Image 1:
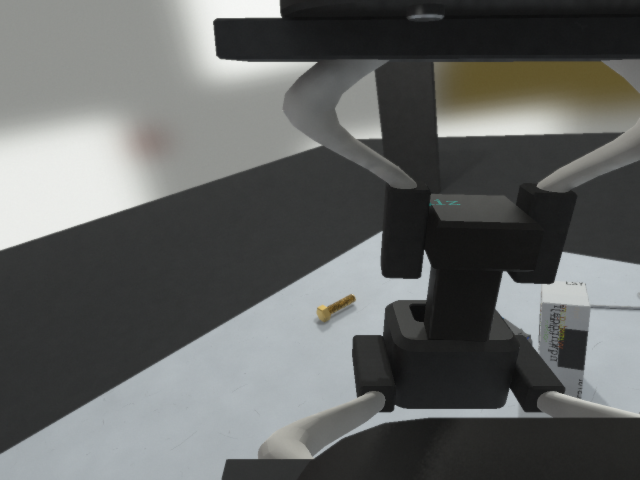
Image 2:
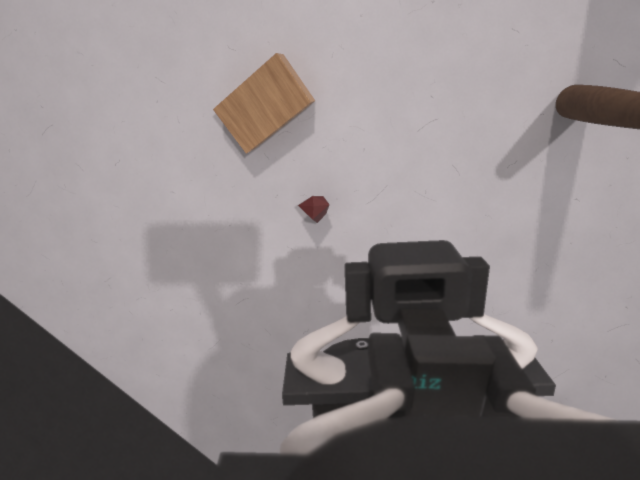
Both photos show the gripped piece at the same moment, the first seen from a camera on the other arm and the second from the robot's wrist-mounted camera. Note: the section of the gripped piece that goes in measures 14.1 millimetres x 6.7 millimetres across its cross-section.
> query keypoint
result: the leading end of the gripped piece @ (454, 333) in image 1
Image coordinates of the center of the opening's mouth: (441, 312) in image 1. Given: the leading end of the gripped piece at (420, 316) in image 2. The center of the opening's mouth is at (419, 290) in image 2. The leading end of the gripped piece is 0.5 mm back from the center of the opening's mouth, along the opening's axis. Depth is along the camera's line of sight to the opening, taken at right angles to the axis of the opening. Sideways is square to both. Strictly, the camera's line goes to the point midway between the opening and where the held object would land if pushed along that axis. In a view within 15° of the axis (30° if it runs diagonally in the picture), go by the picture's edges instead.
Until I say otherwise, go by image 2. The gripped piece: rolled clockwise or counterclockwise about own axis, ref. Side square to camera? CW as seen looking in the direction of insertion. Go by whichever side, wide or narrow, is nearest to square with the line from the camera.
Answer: Clockwise

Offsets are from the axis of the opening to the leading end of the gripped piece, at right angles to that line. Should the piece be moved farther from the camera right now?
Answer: No

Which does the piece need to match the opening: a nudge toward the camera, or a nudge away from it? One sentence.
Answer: It needs a nudge toward the camera.

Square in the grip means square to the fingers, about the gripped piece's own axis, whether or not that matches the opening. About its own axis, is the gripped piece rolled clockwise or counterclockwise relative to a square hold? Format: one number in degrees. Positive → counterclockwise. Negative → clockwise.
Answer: 0

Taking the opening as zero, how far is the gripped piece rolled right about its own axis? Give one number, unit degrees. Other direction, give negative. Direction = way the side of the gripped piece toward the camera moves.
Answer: 5
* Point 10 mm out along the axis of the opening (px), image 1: (446, 279)
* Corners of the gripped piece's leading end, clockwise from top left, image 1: (425, 325), (478, 327), (485, 341), (429, 339)
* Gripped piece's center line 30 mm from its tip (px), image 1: (474, 216)
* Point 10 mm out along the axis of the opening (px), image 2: (427, 308)
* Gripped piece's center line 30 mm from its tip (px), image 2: (447, 385)
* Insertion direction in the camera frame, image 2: [0.01, -0.40, 0.92]
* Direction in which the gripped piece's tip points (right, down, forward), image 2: [0.01, -0.40, 0.92]
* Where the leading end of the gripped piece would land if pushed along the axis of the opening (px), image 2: (420, 316)
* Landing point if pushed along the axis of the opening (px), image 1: (454, 334)
